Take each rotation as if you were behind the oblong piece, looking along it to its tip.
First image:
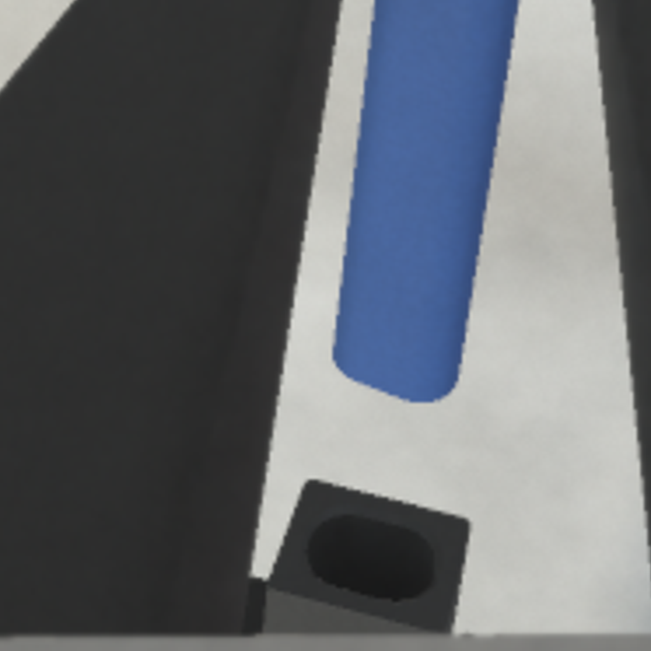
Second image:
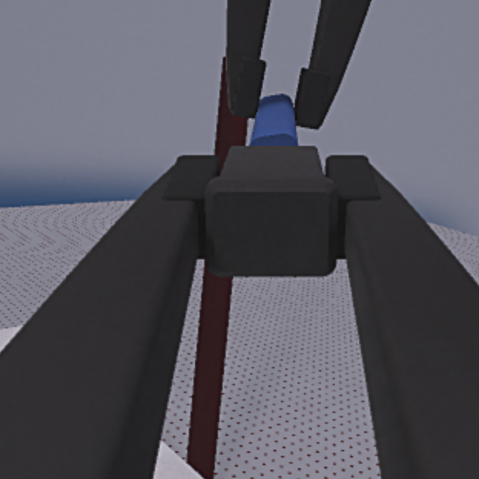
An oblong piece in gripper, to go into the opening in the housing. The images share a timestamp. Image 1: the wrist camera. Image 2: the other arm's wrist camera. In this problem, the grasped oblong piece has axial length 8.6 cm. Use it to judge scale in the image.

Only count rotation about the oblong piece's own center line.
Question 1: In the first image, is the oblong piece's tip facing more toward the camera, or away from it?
Away
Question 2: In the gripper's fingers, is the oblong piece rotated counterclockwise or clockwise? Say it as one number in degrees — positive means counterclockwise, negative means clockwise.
-19
